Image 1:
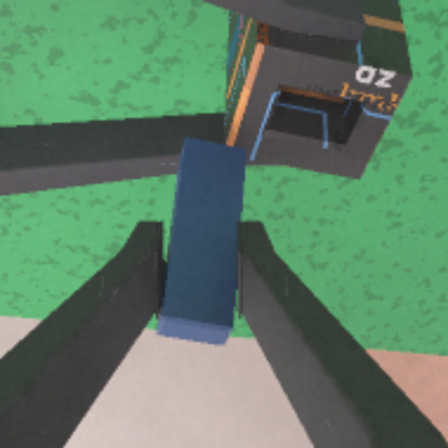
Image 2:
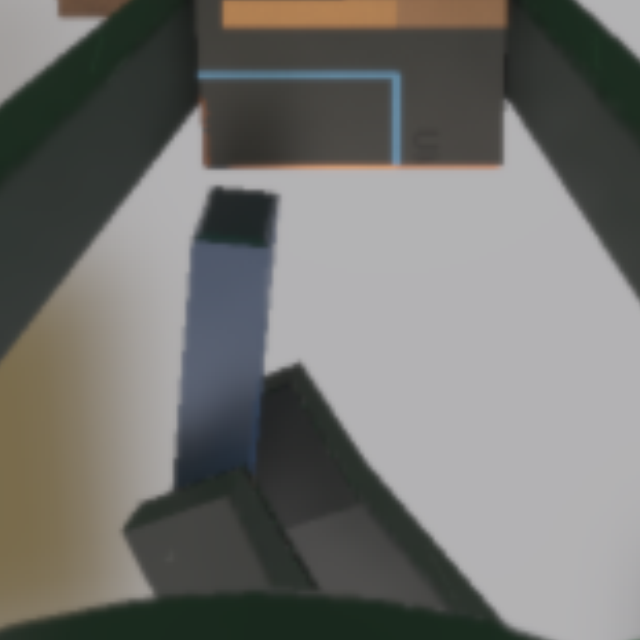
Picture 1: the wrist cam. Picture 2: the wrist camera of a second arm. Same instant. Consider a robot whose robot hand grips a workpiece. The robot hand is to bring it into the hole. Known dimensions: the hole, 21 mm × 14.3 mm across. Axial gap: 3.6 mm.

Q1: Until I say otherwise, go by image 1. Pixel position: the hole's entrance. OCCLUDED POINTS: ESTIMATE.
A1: [315, 120]

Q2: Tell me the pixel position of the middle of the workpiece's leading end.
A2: [213, 151]

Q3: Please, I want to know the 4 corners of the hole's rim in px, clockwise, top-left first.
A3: [282, 89], [366, 106], [346, 148], [266, 133]

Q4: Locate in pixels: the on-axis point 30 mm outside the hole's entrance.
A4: [321, 210]

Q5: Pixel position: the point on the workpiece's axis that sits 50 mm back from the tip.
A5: [194, 328]

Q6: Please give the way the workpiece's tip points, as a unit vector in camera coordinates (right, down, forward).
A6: [0.07, -0.84, 0.54]

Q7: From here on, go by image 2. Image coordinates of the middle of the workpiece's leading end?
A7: [238, 211]

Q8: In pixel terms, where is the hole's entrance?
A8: [357, 115]

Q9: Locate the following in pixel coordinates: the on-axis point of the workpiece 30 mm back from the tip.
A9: [218, 439]

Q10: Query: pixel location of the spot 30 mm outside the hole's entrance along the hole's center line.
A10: [360, 321]

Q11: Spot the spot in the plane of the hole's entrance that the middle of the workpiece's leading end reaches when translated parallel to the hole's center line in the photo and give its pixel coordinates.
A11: [237, 182]

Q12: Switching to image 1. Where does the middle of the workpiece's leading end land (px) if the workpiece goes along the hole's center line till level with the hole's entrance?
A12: [213, 141]

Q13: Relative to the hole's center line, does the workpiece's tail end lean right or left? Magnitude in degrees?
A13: Left, 3 degrees

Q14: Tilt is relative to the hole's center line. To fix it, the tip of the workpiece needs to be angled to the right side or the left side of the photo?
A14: It needs to be angled to the left side.

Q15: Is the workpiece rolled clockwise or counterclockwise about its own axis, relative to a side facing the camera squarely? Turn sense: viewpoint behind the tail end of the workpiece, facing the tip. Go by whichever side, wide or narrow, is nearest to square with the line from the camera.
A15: Clockwise

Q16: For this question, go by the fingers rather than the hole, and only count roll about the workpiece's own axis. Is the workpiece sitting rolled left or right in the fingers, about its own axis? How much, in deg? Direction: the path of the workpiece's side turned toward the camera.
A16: Right, 13 degrees

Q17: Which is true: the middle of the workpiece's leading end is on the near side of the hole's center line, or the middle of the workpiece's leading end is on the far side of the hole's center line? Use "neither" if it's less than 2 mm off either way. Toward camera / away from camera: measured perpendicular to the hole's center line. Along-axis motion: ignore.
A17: Far side

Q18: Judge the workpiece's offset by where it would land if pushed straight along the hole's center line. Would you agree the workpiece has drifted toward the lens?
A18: No

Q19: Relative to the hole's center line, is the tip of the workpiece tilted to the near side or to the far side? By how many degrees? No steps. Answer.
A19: Near side, 6 degrees

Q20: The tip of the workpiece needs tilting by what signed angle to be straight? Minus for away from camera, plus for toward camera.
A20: -6°

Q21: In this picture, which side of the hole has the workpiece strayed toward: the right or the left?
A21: It has strayed toward the left.

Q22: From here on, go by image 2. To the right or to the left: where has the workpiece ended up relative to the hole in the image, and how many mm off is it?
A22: To the left, 15 mm

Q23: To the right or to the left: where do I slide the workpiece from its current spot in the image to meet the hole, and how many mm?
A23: To the right, 15 mm
